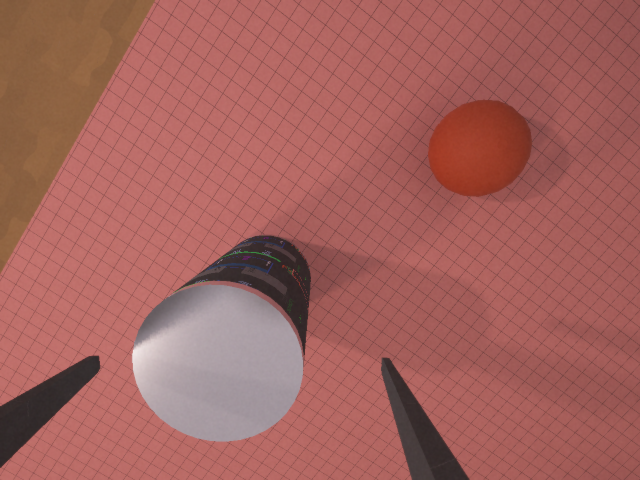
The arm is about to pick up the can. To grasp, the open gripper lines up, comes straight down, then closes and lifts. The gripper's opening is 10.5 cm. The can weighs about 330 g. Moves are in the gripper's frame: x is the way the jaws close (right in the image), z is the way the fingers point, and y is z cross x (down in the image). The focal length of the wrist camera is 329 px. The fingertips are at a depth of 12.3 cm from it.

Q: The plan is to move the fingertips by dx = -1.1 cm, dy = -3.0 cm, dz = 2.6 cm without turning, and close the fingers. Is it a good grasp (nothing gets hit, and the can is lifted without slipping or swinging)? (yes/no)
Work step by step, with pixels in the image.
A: Open fingertips: (106, 265) and (348, 267)
Their height above the table: 10.0 cm
Way in: clear.
The fingers overlap it by 2.2 cm from their tips.
They meet a corner or a slope.
That's too steep for friction to hold.
Answer: no

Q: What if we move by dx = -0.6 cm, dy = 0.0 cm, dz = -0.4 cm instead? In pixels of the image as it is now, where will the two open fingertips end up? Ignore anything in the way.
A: (76, 368) and (368, 370)

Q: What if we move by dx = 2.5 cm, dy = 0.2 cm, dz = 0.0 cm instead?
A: (168, 367) and (448, 369)

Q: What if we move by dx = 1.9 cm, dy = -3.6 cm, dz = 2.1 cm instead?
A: (168, 255) and (419, 257)

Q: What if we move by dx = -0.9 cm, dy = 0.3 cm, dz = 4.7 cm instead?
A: (144, 318) and (347, 320)

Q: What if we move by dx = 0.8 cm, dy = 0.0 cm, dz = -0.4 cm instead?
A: (113, 368) and (404, 370)

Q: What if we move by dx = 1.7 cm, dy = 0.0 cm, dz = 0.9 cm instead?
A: (157, 350) and (420, 352)

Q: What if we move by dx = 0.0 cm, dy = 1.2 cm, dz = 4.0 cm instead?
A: (155, 341) and (365, 343)

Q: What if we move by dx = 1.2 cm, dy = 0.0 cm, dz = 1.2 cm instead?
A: (147, 346) and (404, 348)
